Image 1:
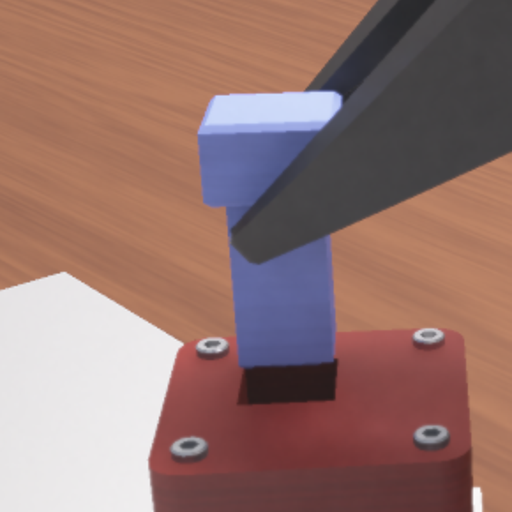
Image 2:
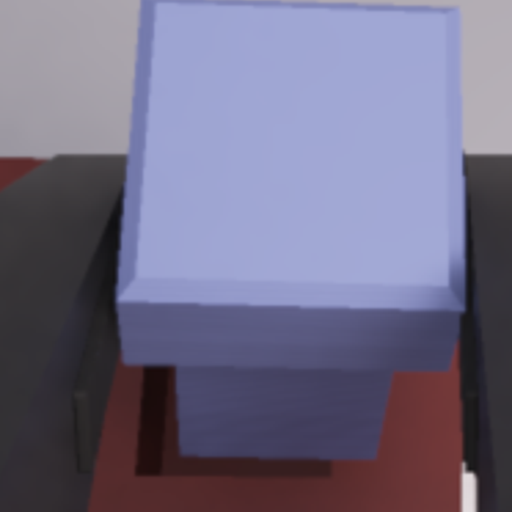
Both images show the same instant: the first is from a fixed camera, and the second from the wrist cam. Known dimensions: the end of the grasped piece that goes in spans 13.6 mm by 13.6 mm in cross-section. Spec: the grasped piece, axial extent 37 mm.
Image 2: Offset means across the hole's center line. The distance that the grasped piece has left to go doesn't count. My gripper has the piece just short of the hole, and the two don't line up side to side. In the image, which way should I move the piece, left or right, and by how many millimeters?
Left, 3.2 mm
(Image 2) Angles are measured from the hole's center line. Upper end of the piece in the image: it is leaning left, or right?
right
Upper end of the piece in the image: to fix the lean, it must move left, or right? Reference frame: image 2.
left
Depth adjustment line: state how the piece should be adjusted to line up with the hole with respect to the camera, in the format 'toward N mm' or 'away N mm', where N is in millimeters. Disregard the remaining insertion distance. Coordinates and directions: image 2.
away 0.7 mm
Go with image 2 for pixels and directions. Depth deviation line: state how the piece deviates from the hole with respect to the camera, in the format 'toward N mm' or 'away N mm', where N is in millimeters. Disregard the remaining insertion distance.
toward 0.7 mm
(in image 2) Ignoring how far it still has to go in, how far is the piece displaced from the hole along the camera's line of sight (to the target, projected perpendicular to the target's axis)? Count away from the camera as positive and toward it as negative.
-0.7 mm
